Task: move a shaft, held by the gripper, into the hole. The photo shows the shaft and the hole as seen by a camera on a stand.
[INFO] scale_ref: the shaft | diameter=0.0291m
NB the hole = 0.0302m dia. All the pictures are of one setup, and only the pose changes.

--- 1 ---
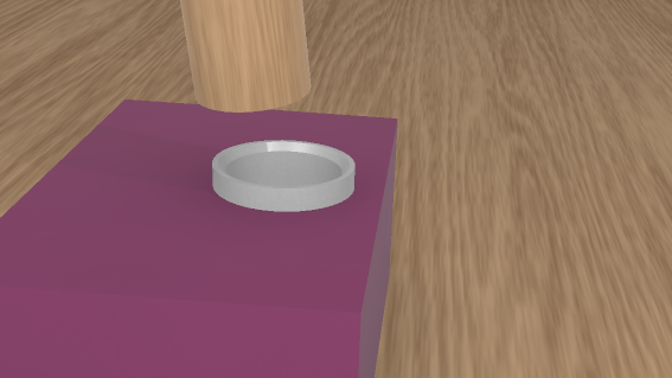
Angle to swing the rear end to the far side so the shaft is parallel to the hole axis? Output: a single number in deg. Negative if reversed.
3

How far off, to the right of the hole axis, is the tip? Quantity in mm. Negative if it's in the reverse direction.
-7.8

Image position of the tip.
(253, 91)

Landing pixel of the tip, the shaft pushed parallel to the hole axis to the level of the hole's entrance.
(254, 160)

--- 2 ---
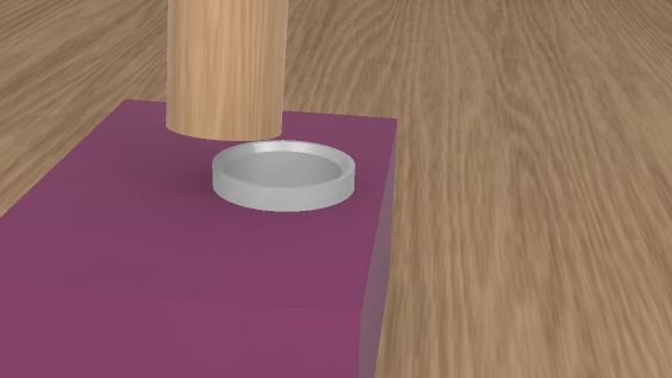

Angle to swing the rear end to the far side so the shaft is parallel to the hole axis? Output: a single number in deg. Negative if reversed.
-7

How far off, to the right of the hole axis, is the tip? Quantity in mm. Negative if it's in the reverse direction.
-15.3

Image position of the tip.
(224, 128)

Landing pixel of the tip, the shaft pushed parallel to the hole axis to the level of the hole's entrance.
(224, 160)

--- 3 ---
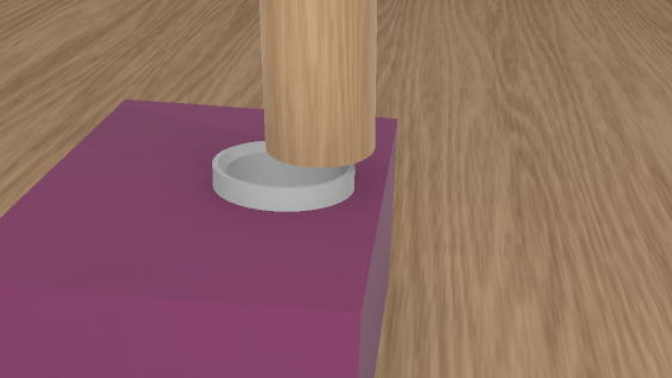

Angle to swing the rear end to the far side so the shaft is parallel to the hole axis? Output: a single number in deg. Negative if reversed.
3

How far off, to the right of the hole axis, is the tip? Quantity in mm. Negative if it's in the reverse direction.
9.4

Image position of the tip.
(320, 146)

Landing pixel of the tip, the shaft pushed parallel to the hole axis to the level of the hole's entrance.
(320, 154)

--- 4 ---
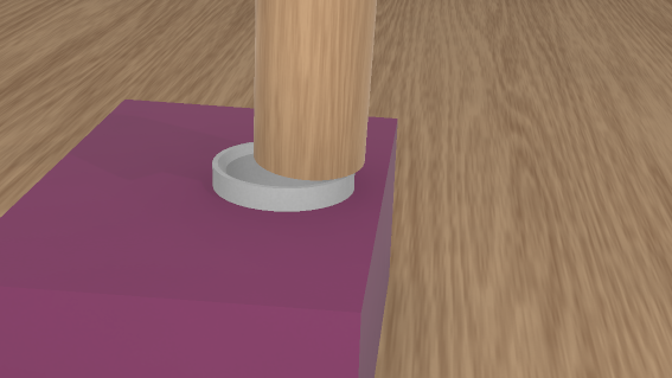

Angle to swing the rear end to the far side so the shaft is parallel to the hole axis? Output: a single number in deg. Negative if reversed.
5

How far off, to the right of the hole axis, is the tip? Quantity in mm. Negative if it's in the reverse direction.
6.5

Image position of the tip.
(309, 156)

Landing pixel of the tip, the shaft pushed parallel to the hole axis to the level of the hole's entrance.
(309, 161)

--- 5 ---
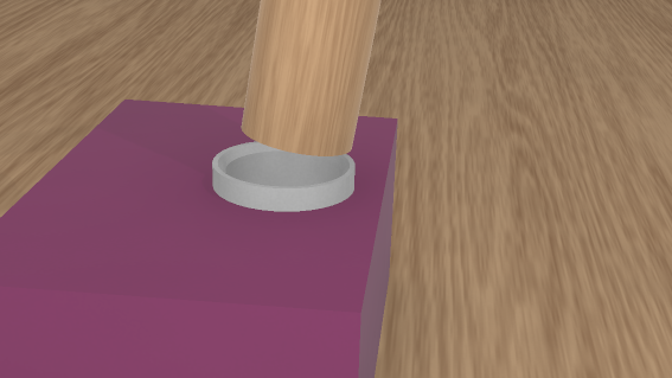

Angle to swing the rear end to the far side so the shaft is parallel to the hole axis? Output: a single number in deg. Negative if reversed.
-2

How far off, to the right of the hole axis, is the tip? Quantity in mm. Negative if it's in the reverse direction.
3.3

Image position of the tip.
(297, 137)

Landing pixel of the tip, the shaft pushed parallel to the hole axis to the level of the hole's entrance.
(296, 159)

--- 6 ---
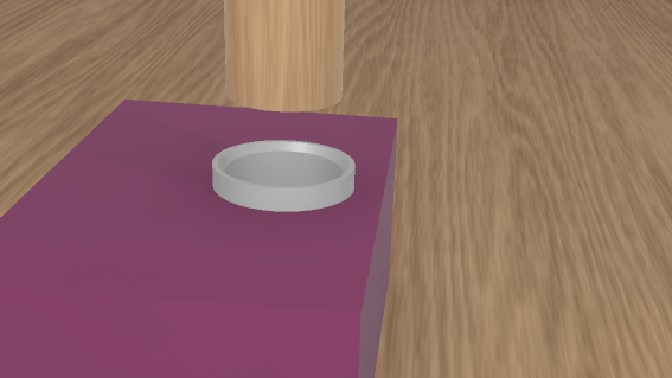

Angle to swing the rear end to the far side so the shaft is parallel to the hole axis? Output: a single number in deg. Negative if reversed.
0

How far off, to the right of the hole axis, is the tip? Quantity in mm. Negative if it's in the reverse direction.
0.0

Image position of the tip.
(284, 94)

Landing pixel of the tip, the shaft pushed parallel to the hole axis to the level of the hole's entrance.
(284, 162)

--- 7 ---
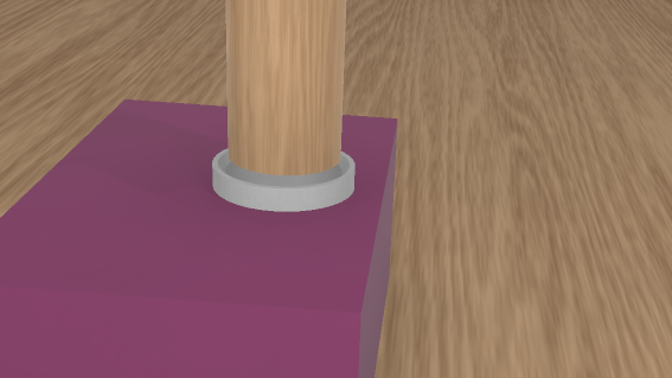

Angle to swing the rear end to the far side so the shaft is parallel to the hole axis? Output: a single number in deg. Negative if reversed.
0

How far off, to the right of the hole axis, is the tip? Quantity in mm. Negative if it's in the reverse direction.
0.1

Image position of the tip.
(284, 156)

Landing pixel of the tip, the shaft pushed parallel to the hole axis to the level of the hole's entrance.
(284, 162)

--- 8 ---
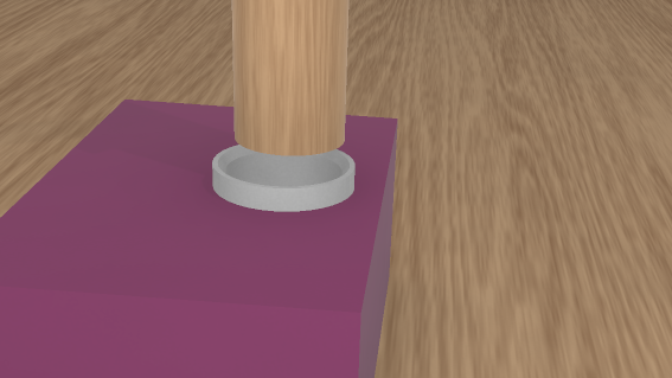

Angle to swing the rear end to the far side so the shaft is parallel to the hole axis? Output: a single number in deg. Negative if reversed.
0

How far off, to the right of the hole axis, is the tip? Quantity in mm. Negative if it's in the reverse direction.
1.5

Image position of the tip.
(290, 137)

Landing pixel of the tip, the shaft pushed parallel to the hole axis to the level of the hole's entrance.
(289, 153)
